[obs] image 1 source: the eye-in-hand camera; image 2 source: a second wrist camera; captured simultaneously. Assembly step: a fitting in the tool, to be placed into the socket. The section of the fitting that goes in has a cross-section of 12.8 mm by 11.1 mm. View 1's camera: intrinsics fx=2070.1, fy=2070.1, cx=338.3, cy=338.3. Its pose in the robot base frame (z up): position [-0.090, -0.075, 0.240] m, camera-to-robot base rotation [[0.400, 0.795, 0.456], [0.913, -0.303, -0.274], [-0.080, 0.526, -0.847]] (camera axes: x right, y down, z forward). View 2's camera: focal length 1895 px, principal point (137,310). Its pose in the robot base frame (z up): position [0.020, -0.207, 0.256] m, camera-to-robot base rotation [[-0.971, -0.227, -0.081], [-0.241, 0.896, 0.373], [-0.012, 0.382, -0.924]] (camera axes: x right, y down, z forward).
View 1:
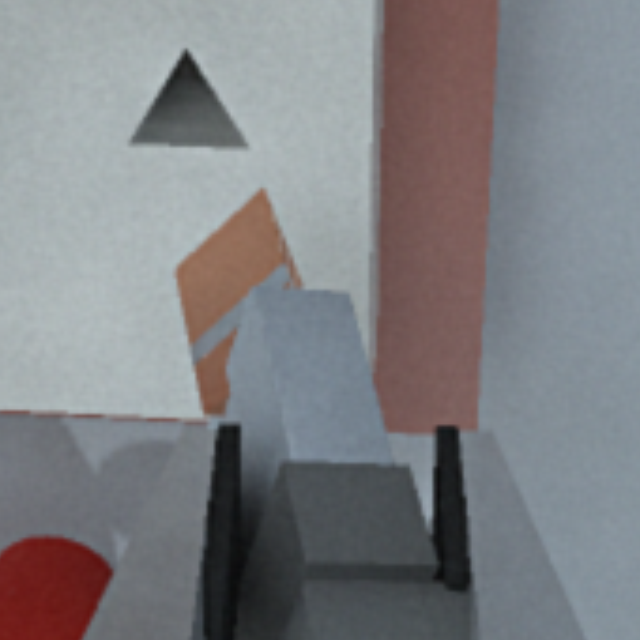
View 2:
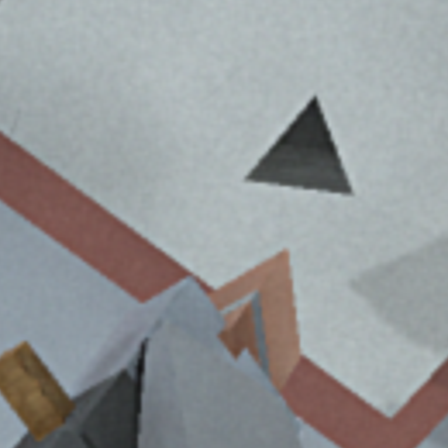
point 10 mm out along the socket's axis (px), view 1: (174,155)
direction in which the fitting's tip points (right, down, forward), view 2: [0.35, -0.43, 0.83]
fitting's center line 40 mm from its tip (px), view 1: (322,560)
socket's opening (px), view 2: (304,157)

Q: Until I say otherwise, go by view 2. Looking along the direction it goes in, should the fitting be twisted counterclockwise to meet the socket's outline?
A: Yes.

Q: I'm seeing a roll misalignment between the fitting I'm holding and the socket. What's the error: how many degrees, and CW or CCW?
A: 14° CW
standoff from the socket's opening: 27.2 mm
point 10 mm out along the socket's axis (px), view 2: (310,184)
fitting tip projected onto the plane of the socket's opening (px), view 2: (252,214)
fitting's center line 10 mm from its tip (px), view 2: (235,340)
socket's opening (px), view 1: (188,114)

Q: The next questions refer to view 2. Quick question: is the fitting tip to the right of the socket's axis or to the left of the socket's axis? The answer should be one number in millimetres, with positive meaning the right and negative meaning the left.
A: -7.3

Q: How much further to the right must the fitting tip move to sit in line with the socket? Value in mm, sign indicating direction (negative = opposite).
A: 7.3
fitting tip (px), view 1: (246,243)
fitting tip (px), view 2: (263,299)

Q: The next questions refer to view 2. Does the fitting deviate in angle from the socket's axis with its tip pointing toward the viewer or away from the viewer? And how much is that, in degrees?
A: toward, 1°

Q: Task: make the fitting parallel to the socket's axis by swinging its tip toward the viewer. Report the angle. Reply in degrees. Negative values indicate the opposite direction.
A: -1
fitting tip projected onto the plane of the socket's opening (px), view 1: (275,120)

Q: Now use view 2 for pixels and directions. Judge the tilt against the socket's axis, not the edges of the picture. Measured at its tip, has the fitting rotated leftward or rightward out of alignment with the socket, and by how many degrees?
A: Rightward, 20°

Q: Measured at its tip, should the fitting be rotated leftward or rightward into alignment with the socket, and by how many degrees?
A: Leftward, 20°

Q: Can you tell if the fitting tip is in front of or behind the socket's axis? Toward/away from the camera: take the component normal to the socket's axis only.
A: behind
